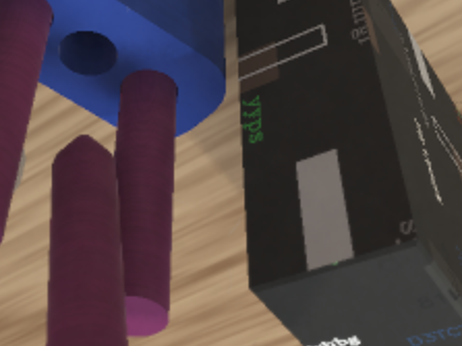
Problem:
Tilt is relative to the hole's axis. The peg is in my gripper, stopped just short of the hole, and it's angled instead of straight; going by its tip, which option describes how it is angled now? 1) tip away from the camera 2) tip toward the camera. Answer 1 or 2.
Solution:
1

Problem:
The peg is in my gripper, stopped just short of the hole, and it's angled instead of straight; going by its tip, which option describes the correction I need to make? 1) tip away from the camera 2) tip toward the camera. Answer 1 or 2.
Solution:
2

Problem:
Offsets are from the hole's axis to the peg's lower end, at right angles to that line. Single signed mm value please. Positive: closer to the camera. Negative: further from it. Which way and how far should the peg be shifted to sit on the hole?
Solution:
3.5

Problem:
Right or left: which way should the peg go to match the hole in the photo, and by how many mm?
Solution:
Left, 1.7 mm

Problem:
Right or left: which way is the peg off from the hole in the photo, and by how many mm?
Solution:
Right, 1.7 mm

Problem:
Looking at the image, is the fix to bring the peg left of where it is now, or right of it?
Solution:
The fix is to bring it left.

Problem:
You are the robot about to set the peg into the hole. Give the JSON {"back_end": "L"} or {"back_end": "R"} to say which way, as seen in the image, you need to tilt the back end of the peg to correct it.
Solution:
{"back_end": "L"}

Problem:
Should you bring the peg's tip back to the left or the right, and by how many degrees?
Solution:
The right, 6°
